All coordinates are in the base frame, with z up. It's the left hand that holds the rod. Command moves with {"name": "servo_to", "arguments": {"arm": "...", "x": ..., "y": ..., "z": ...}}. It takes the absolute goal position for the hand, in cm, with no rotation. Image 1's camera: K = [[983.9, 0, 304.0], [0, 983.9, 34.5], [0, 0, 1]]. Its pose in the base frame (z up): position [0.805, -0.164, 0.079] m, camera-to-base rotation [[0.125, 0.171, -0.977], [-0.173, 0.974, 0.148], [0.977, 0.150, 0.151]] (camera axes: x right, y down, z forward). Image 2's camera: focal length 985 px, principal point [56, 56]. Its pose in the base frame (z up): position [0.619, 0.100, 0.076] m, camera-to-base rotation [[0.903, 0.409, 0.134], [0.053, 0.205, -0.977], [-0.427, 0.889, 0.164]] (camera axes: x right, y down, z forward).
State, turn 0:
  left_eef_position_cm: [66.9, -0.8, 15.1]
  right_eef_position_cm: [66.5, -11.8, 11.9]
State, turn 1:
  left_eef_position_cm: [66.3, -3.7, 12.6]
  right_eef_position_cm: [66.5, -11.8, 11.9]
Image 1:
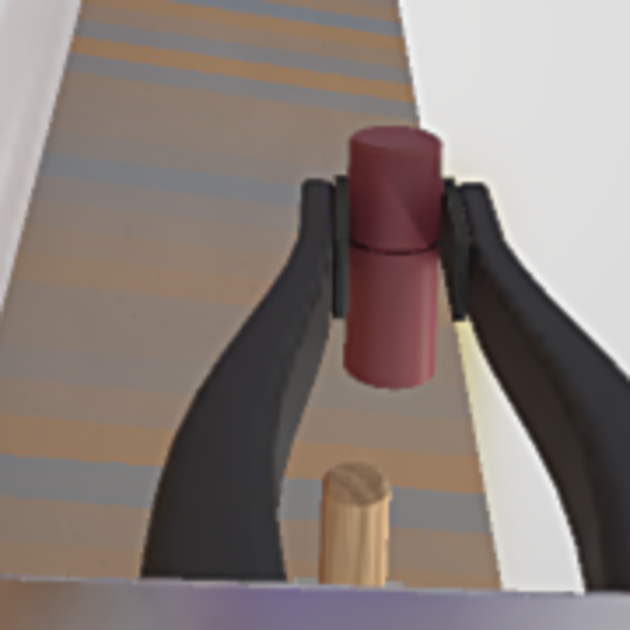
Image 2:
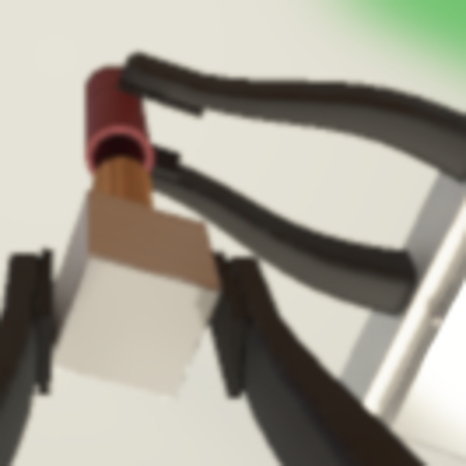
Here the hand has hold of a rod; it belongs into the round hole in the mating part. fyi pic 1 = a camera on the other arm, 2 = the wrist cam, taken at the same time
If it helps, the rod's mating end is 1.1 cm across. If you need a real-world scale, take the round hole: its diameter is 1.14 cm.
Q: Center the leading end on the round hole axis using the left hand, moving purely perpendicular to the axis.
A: {"name": "servo_to", "arguments": {"arm": "left", "x": 66.6, "y": -3.8, "z": 13.0}}
